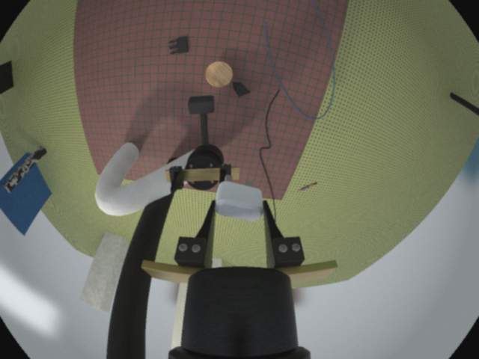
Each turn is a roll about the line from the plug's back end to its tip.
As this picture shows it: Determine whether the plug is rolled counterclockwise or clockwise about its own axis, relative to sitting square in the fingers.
Clockwise
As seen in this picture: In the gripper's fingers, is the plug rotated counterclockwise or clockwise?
Clockwise
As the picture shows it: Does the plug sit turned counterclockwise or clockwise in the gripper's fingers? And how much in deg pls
Clockwise, 18°
